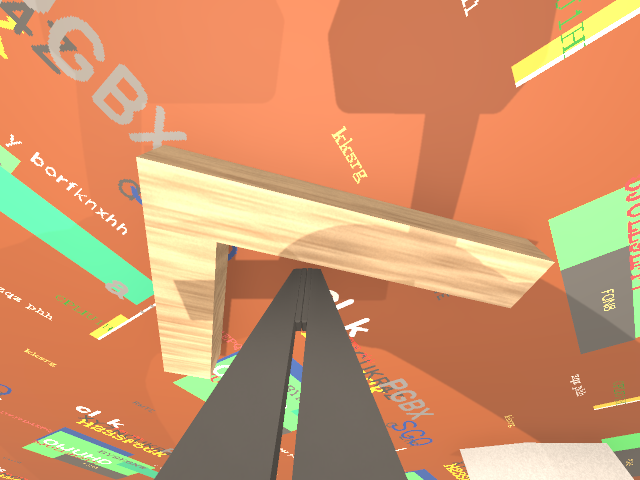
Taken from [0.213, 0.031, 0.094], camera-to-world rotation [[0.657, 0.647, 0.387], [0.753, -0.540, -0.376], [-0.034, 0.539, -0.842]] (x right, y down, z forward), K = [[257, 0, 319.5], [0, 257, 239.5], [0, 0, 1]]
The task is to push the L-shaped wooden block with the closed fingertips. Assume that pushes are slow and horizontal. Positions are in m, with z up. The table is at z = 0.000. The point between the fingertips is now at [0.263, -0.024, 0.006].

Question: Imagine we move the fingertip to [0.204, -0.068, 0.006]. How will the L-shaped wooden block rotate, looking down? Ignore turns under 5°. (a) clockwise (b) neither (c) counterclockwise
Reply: b

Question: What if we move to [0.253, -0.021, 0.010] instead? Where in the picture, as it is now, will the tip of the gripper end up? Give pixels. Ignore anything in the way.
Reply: [294, 260]

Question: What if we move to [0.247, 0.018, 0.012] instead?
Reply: [364, 195]

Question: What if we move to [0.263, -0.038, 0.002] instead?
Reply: [286, 281]

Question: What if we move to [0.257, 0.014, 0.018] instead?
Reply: [374, 230]

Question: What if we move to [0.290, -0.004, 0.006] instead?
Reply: [378, 287]

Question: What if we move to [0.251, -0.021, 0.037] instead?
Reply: [281, 308]
